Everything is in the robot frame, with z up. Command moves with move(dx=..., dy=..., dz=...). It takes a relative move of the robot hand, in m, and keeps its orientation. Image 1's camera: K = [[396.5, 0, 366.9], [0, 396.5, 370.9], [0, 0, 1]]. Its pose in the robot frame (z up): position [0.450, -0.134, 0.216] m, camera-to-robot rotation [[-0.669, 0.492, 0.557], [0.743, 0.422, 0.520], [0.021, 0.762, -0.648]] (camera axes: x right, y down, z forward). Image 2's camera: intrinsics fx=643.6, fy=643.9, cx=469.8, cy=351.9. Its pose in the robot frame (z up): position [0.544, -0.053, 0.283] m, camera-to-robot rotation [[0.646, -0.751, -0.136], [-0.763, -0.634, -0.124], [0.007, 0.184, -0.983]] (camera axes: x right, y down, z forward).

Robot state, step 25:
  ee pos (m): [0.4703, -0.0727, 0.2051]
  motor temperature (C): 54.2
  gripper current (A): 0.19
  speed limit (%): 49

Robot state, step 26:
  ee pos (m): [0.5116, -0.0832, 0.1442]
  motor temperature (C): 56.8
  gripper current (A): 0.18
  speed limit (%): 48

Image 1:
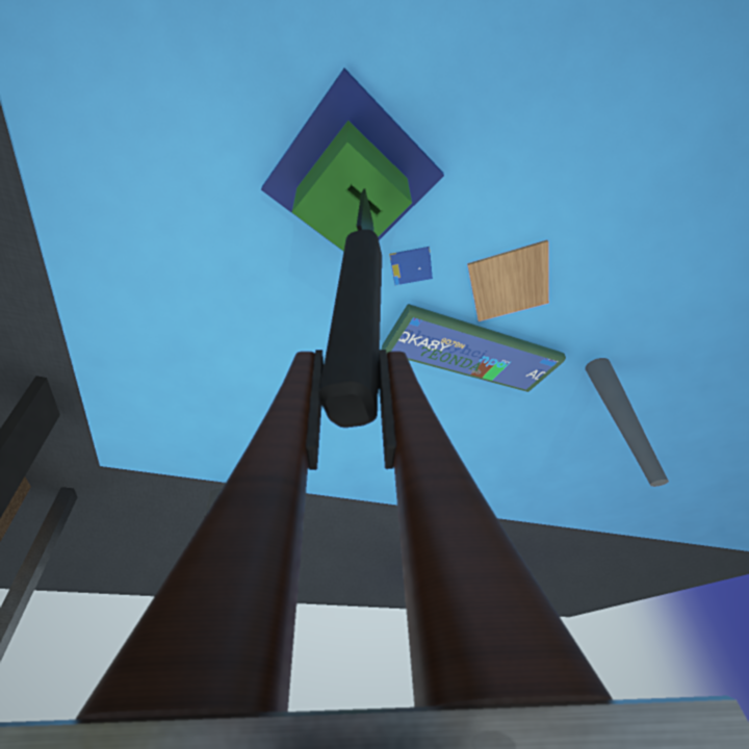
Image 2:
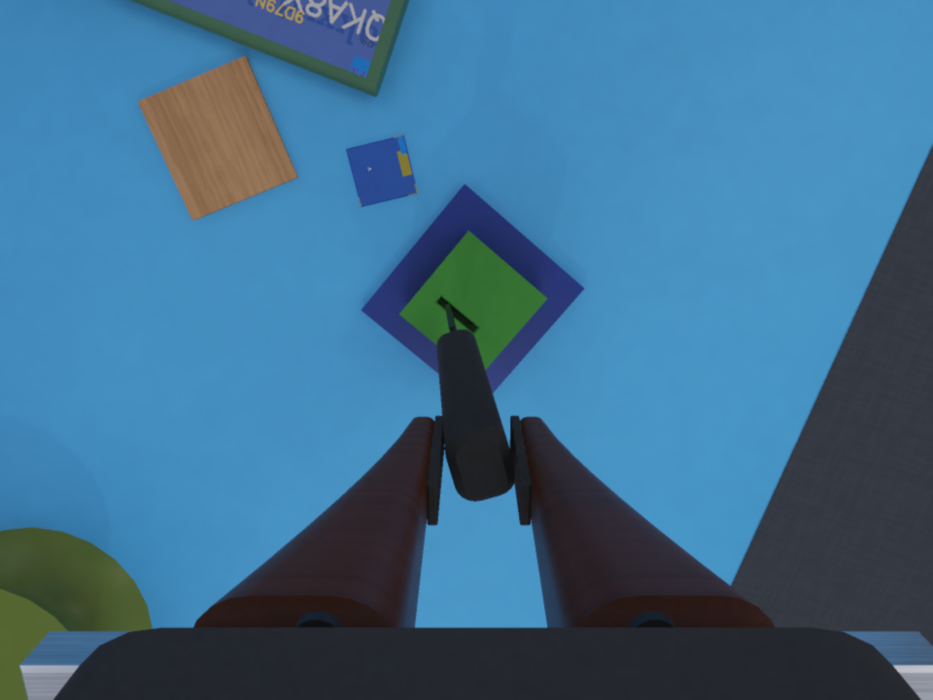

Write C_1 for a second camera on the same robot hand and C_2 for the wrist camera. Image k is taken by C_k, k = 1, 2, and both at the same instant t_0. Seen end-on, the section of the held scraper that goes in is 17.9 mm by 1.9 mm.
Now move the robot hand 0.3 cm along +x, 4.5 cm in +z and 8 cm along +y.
move(dx=0.0030, dy=0.0800, dz=0.0450)
